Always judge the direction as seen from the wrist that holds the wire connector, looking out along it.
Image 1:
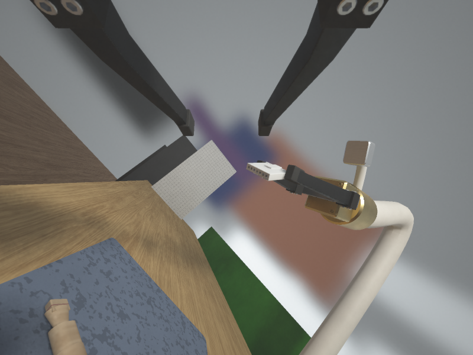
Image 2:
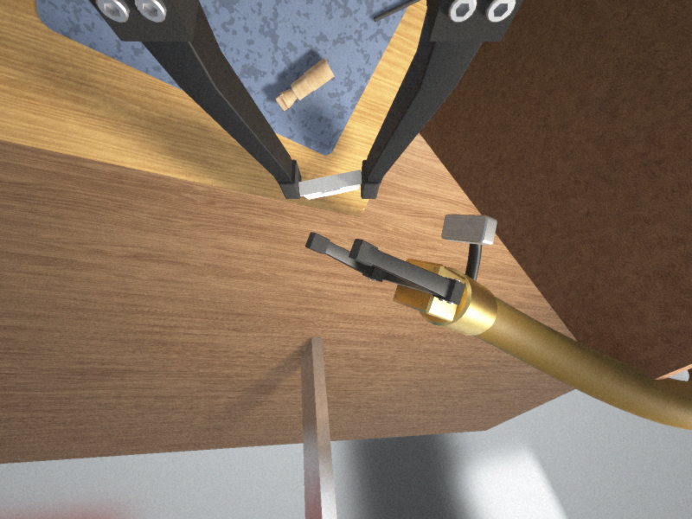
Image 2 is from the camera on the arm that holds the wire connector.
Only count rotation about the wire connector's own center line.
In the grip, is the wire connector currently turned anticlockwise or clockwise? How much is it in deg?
11° anticlockwise

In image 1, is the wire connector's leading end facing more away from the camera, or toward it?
Toward

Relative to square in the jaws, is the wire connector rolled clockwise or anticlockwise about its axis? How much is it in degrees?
11° anticlockwise
